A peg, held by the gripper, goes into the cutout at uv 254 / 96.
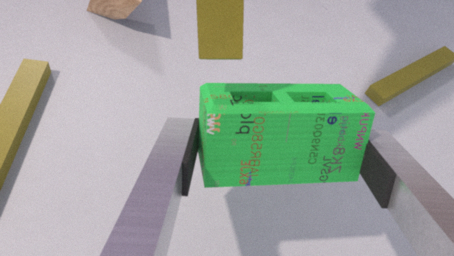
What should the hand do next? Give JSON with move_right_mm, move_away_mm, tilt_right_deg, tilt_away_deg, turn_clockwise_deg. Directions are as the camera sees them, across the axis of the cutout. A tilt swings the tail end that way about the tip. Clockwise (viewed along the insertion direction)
{"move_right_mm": 10.8, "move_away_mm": 2.6, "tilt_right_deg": 3, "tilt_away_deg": 5, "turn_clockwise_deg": -10}
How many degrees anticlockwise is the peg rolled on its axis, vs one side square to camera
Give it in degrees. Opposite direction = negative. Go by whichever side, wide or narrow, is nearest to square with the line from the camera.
-2.2
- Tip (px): (221, 55)
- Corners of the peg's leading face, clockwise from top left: (202, 51), (240, 51), (240, 59), (200, 59)
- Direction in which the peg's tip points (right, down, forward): [0.00, 0.86, 0.50]
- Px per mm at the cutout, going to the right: 3.2
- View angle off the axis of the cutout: 69.9°
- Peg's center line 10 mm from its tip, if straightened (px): (223, 19)
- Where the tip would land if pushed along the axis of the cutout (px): (218, 96)
